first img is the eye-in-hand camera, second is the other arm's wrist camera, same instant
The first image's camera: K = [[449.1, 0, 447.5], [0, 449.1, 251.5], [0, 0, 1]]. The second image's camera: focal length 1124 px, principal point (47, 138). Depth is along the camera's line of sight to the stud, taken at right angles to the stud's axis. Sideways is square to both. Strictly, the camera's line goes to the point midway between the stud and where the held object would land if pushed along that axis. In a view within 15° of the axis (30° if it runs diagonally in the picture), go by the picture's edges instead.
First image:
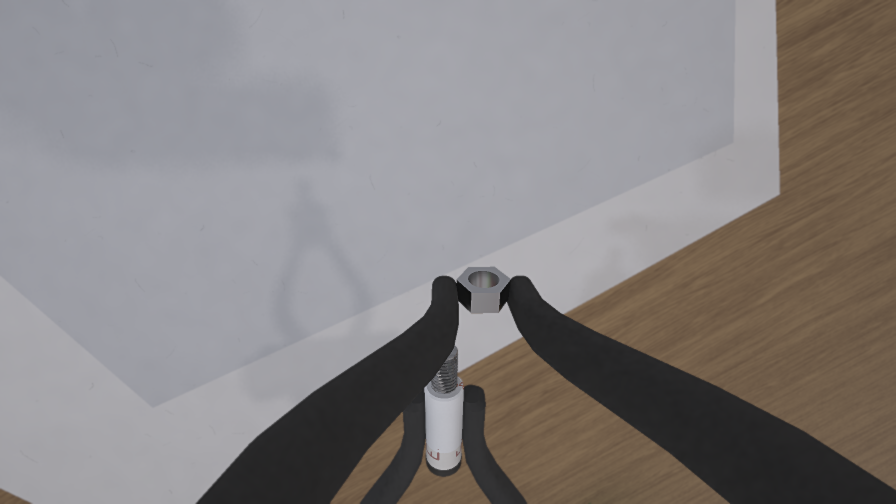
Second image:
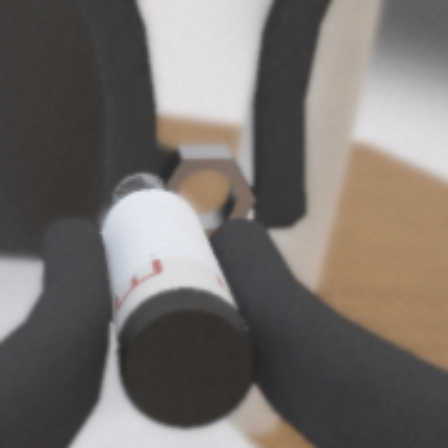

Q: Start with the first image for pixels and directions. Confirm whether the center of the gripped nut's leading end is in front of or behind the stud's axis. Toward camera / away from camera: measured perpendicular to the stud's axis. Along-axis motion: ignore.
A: behind

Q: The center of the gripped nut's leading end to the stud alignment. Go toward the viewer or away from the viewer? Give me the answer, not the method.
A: toward

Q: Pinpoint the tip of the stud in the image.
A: (444, 349)

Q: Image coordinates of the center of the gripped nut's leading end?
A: (482, 299)

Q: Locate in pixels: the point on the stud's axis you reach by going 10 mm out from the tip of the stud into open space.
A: (444, 322)

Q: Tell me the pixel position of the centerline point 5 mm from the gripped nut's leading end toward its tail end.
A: (483, 284)

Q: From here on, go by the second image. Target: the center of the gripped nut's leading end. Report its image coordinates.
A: (206, 200)

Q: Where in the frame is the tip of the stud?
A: (141, 202)

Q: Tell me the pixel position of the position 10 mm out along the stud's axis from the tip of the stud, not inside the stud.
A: (135, 181)

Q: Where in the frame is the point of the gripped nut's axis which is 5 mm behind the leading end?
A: (201, 190)

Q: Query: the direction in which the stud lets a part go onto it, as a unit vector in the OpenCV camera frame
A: [0.00, 0.23, -0.97]

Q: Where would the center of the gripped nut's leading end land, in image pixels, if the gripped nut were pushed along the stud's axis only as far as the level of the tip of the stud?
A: (221, 232)

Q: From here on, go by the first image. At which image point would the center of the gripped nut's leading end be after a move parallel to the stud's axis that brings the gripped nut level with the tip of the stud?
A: (480, 340)
